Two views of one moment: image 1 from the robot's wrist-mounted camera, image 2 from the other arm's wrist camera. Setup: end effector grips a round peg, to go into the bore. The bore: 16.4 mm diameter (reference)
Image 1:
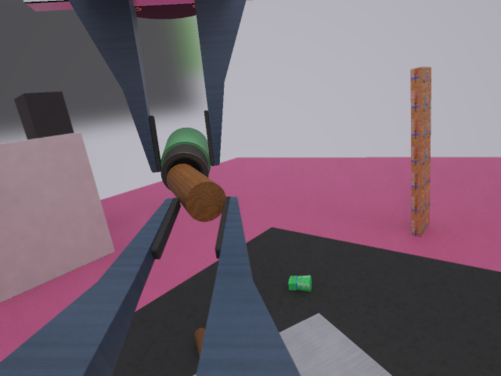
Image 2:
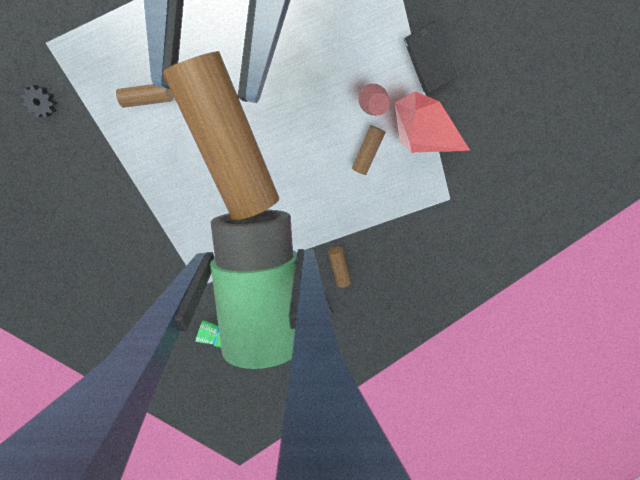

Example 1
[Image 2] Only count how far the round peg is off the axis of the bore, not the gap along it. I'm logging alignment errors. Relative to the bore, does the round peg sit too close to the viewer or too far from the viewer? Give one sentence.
It sits too far from the viewer.
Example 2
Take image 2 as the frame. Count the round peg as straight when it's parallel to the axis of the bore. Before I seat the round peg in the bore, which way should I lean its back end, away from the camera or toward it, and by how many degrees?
Away from the camera, by 5 degrees.
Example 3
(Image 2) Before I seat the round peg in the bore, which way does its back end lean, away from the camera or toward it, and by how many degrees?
Toward the camera, by 5 degrees.
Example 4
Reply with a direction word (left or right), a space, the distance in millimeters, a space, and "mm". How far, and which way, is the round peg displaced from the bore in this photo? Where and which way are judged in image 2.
right 2 mm
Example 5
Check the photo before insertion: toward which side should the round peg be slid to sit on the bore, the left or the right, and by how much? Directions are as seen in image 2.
The left, 2 mm
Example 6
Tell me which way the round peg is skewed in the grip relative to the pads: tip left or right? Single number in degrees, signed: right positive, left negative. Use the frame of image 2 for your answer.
27
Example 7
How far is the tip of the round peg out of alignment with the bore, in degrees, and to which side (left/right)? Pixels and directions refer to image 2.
18 degrees, right
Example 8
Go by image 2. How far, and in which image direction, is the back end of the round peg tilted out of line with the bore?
18° to the left
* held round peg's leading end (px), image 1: [182, 179]
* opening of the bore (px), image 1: [185, 174]
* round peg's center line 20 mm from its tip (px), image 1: [191, 188]
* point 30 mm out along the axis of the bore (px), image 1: [182, 201]
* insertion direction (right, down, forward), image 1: [-0.16, -0.43, 0.89]
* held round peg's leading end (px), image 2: [255, 207]
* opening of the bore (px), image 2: [251, 216]
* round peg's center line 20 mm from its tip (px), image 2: [228, 146]
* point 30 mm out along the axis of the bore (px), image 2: [241, 115]
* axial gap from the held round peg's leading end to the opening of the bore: 3 mm
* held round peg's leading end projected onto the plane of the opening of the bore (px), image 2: [256, 215]
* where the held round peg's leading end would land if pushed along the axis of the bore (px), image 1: [182, 177]
